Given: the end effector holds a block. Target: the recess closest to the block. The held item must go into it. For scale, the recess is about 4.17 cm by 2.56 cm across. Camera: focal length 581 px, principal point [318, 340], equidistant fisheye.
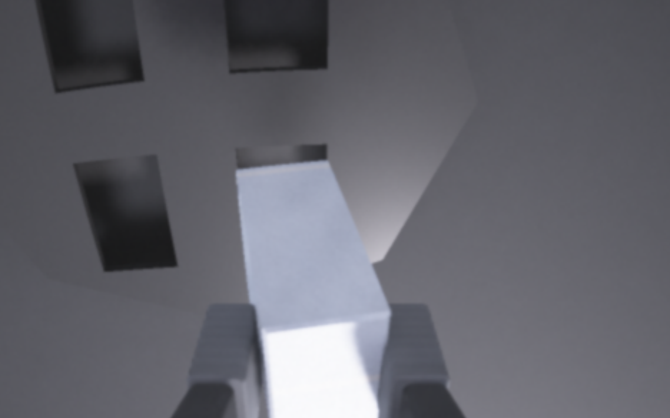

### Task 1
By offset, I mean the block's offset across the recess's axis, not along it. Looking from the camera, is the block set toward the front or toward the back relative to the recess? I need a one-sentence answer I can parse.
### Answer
It is set toward the front.
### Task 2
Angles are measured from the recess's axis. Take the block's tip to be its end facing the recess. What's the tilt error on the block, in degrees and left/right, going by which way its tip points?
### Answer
7.0° left
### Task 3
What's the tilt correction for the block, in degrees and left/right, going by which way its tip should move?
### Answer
7.0° right
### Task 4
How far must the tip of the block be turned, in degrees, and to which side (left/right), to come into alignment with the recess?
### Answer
7.0 degrees, right
